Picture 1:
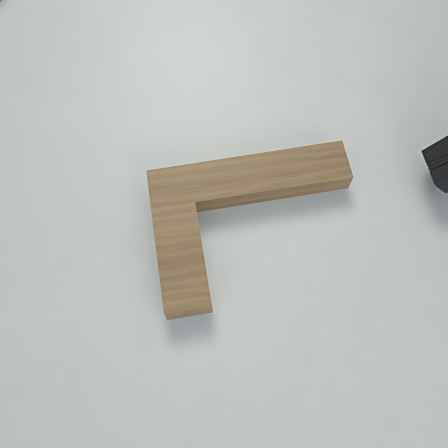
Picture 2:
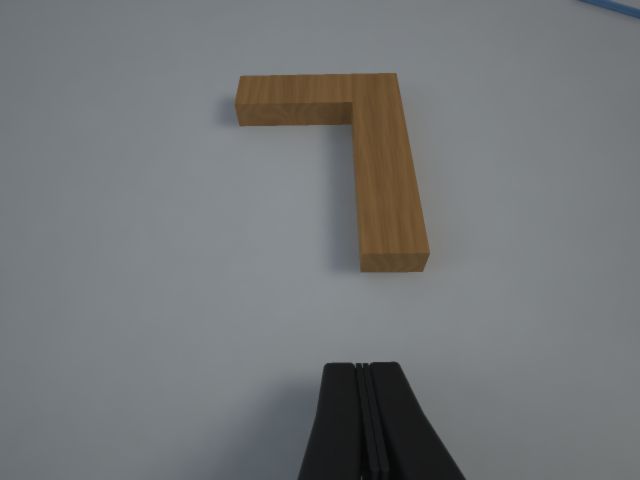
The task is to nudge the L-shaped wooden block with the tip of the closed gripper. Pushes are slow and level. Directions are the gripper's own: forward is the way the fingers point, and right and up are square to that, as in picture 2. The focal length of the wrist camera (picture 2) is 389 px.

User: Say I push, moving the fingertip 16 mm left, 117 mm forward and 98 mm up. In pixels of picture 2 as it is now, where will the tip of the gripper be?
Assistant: (311, 90)

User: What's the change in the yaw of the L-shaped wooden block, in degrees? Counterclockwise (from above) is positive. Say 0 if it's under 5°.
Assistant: -6

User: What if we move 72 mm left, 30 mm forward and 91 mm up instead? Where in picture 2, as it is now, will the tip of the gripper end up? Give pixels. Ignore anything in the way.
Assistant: (128, 89)

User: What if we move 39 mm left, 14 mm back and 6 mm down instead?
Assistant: (221, 446)

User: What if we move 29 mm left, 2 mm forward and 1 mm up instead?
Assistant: (265, 385)
